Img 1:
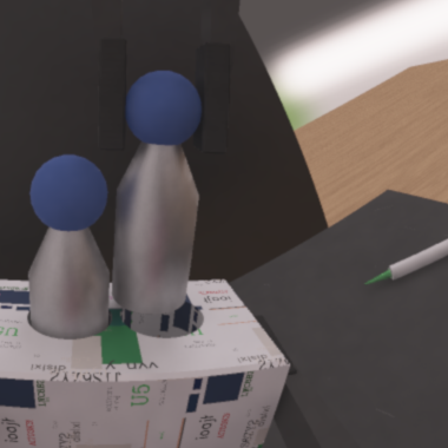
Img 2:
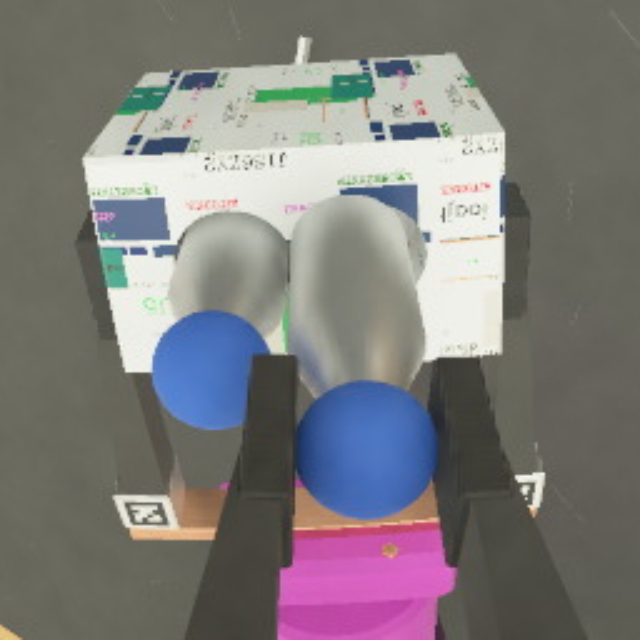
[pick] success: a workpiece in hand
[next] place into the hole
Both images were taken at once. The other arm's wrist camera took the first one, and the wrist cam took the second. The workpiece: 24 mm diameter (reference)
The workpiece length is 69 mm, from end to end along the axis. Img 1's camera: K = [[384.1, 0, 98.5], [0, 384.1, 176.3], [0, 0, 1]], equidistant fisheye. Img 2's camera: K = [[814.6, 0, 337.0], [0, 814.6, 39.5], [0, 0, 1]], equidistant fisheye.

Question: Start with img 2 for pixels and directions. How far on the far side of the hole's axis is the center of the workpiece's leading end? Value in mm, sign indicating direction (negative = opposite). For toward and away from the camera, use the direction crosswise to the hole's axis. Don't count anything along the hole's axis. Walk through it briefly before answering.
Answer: Img 2: leading end at [348, 243], hole at [366, 257]
Img 1: leading end at [148, 294], hole at [162, 315]
Let g be the gap along the axis, d the offset away from img 2's camera, and s the offset to the right in img 2
s ≈ -3.6 mm
In img 2 it looks -3.4 mm out along the axis: 0.48 g + 0.88 d + 0.02 s = -3.4
In img 1 it looks 6.4 mm out along the axis: 0.87 g - 0.48 d + 0.12 s = 6.4
Solving: g = 4.4 mm, d = -6.2 mm
Answer: -6.2
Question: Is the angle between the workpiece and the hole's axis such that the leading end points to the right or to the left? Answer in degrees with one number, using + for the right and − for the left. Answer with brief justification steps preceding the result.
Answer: Leading end at [348, 243]
50 mm back along its center line: [362, 410]
If it were straight, that would be at [358, 390]
The difference has a component of 2.5 px to the right
At about 6.45 px/mm, that's 2.5 / 6.45 = 0.4 mm
Its rear end leans asin(0.4 / 50) = 0° that way
Answer: 0
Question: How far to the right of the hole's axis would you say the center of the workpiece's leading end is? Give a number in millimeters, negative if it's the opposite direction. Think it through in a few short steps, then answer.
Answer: Leading end at [348, 243], hole at [366, 257]
Gap along the axis ≈ 4.4 mm
Pushed straight in, it lands at [347, 233]
Its miss has a component of 17.0 px to the left
Scale that way ≈ 4.66 px/mm
Offset = 17.0 / 4.66 = 3.6 mm
Answer: -3.6
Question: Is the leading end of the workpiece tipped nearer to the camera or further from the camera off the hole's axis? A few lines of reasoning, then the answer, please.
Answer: If it were straight, the workpiece would be seen about 28° from end-on
It's seen about 33° from end-on
Its rear end leans 33 - 28 = 5° further from the camera, so its leading end points nearer to the camera
Answer: Nearer
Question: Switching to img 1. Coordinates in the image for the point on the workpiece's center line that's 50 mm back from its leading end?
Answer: [161, 140]
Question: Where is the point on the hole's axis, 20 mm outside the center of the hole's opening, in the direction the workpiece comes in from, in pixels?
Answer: [167, 257]
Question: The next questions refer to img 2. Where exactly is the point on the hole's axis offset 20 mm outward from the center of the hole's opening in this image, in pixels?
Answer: [372, 306]
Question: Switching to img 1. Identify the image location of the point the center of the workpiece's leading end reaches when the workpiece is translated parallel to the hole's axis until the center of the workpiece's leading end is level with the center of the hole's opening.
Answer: [147, 306]
